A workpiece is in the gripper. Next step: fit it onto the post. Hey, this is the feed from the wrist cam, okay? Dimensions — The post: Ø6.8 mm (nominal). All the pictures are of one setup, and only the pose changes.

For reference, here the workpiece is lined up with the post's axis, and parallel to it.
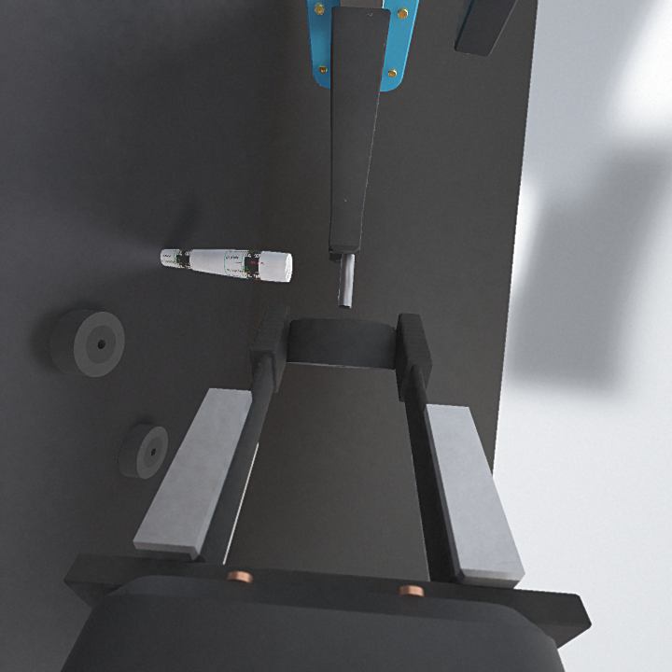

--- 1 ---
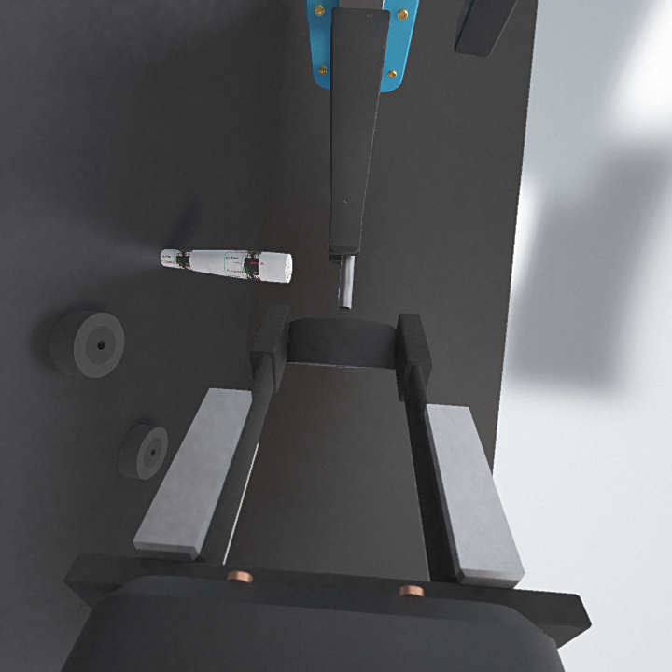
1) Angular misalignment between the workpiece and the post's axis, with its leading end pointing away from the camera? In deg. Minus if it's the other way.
0.0
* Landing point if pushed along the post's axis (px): (344, 308)

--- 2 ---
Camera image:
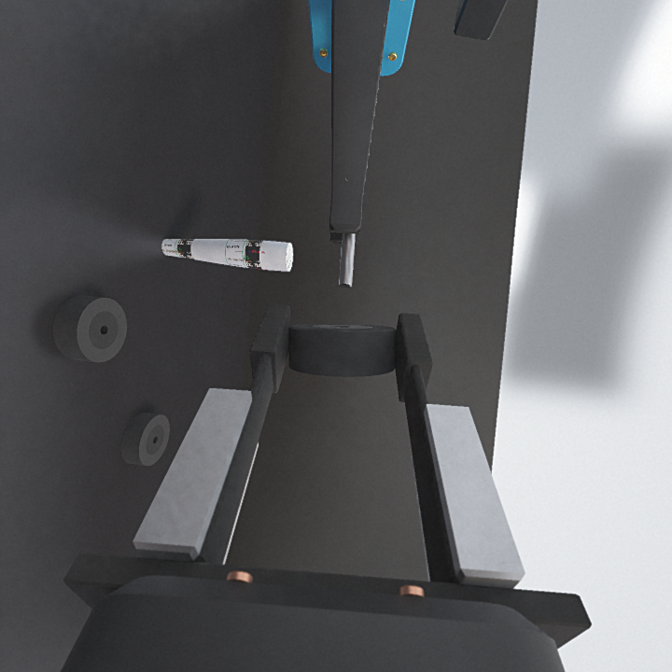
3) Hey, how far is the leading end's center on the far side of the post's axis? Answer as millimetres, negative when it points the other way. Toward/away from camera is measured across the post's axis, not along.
-1.4
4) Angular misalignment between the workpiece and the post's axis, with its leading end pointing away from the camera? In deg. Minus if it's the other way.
-11.2
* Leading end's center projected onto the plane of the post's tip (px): (345, 285)

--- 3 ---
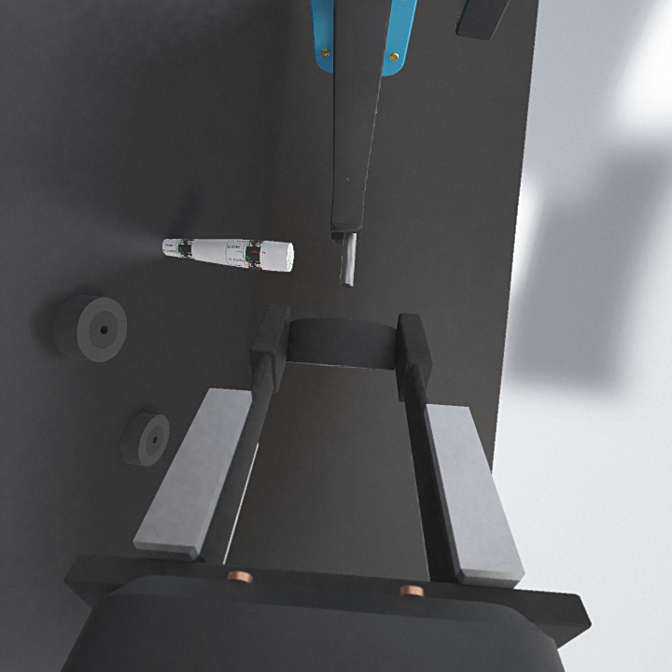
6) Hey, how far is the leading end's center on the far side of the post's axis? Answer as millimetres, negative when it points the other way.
-0.5
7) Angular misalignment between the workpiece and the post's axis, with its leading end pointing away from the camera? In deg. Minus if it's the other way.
-0.2
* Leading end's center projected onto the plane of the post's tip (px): (346, 286)

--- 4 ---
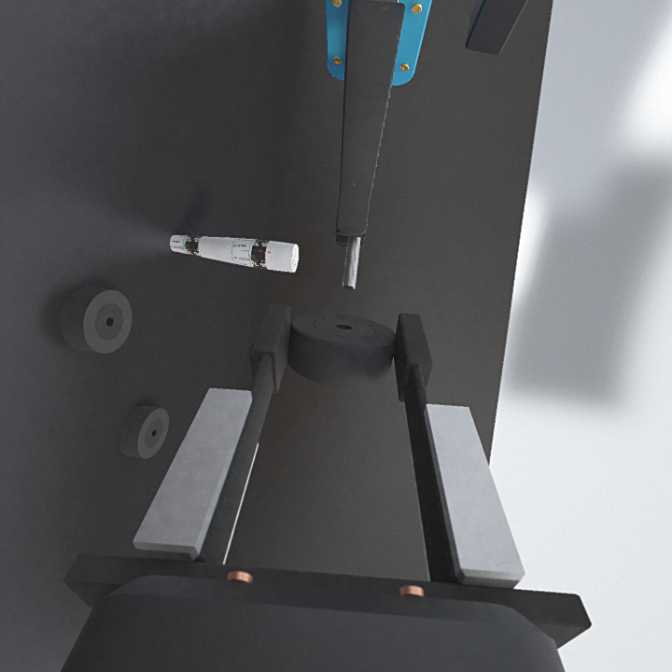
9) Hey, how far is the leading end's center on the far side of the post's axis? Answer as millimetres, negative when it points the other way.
-5.4
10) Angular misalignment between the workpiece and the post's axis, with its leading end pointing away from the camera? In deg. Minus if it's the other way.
-24.5
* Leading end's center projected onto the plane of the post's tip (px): (348, 285)
